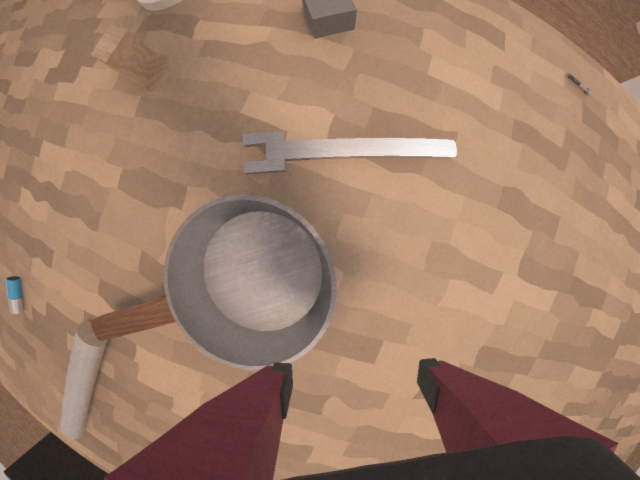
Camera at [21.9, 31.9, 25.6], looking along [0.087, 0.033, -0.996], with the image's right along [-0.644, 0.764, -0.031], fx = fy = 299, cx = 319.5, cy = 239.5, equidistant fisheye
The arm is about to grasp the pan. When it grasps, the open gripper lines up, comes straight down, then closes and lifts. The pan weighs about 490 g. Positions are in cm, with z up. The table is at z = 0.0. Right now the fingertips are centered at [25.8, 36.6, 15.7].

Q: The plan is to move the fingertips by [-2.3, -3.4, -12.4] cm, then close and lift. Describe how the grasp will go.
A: It swings in the fingers, since they grip too far from its center of mass.
